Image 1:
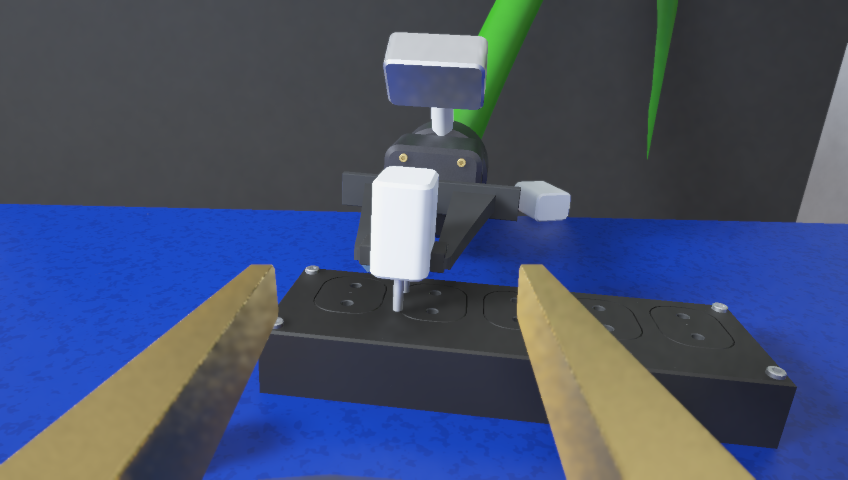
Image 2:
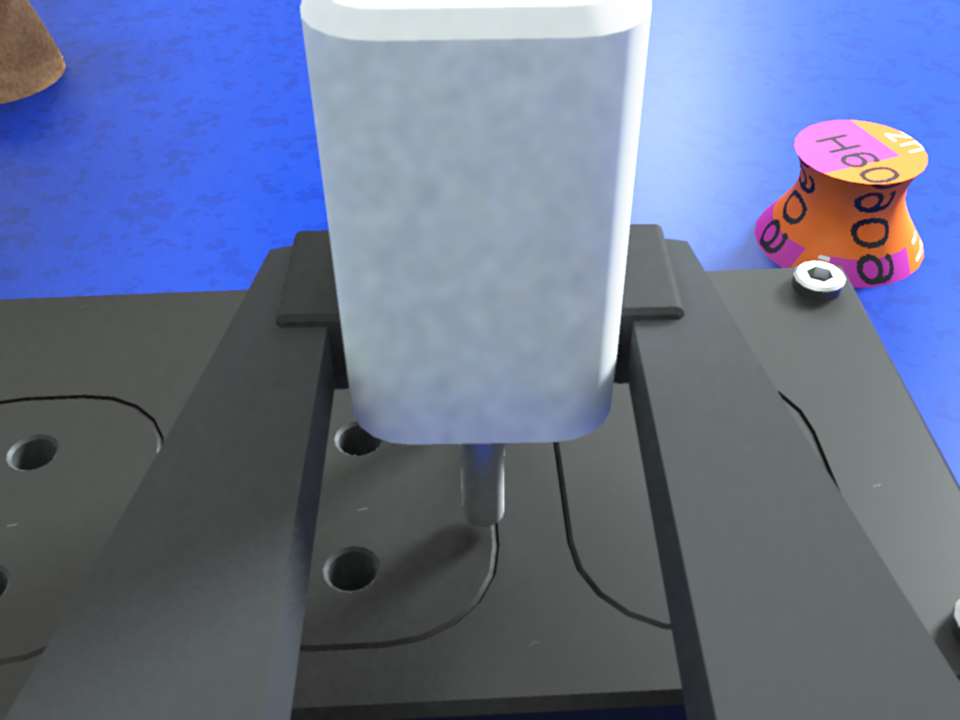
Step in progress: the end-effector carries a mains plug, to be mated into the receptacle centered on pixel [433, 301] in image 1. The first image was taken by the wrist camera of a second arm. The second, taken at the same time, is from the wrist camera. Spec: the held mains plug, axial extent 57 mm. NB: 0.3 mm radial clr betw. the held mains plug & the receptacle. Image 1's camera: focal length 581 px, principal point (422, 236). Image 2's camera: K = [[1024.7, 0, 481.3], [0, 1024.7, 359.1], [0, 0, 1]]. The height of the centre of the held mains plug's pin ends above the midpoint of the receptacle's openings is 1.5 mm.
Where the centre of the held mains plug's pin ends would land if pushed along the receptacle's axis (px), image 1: (401, 303)
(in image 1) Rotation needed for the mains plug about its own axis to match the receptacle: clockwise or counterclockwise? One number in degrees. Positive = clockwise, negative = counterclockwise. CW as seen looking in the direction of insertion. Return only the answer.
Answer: -2
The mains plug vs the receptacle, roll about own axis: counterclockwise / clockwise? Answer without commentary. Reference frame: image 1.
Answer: Clockwise
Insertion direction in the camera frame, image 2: [0.01, 0.76, 0.65]
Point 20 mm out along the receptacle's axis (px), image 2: (336, 361)
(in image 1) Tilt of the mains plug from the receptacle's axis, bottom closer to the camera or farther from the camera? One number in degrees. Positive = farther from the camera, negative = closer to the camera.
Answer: -1
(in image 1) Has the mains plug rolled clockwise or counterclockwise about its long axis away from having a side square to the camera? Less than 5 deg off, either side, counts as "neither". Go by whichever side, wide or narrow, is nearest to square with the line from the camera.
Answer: Clockwise
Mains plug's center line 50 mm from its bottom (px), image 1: (406, 192)
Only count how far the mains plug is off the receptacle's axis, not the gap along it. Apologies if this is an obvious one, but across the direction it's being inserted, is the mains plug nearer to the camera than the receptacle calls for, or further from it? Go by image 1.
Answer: nearer
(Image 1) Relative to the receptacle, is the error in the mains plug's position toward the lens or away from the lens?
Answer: Toward the lens
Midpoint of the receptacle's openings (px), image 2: (356, 499)
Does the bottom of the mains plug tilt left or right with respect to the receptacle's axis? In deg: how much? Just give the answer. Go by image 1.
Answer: 0 deg
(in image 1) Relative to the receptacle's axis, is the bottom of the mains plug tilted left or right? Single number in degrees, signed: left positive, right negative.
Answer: 0
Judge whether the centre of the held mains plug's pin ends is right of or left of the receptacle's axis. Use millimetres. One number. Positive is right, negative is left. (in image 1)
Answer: -14.5
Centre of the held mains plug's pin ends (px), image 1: (401, 300)
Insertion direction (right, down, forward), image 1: [-0.06, 0.94, 0.34]
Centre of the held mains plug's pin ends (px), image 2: (482, 449)
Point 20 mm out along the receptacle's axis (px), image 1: (436, 260)
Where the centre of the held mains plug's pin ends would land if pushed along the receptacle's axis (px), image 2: (482, 458)
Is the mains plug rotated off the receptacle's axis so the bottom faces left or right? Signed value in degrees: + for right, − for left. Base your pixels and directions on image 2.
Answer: 0
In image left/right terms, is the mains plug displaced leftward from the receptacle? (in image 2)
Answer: No
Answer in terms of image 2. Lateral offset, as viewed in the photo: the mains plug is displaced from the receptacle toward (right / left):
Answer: Right
